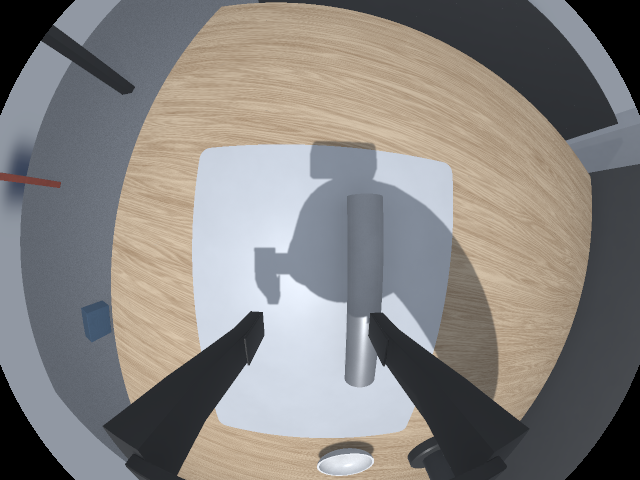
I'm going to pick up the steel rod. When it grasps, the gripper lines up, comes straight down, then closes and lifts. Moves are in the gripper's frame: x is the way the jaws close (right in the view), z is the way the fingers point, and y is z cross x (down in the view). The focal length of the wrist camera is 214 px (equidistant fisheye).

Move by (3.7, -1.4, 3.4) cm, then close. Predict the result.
It's held firmly, and lifts cleanly.

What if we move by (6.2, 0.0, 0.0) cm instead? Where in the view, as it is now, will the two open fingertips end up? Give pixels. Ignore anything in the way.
(350, 325) and (441, 317)

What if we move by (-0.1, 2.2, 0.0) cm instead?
(264, 348) and (364, 349)

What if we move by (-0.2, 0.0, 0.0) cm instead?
(260, 323) and (365, 324)

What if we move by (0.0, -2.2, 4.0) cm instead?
(273, 282) and (360, 282)
